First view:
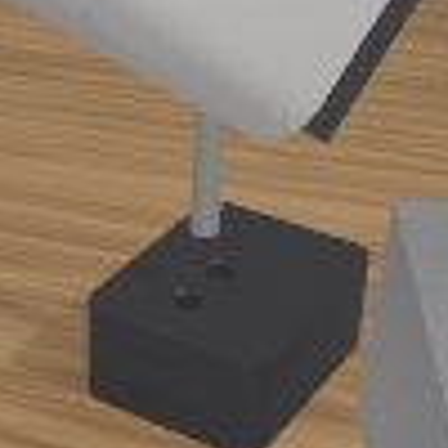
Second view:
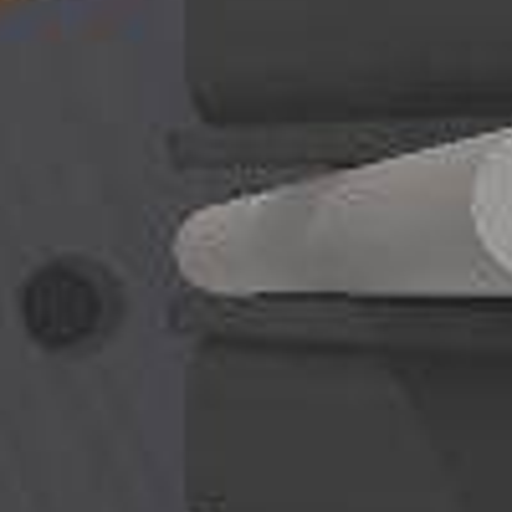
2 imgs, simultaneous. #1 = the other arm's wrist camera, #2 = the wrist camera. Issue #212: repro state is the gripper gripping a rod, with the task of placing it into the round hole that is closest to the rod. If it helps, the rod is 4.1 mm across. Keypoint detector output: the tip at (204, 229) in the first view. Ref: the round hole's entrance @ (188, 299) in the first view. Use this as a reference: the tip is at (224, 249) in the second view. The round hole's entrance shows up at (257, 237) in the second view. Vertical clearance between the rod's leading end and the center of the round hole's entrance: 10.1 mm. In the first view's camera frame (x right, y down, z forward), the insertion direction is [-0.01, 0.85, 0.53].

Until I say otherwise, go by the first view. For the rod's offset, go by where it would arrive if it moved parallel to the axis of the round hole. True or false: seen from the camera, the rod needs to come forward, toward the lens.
True
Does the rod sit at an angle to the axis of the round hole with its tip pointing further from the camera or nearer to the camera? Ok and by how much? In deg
further, 0.1°
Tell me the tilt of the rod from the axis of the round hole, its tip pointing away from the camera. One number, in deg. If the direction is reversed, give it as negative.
0.1
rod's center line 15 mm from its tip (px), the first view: (209, 131)
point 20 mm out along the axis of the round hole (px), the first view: (194, 173)
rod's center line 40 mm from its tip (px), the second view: (426, 222)
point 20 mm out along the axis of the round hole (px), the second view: (335, 227)
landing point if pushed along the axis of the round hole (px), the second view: (194, 252)
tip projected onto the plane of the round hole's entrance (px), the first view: (201, 291)
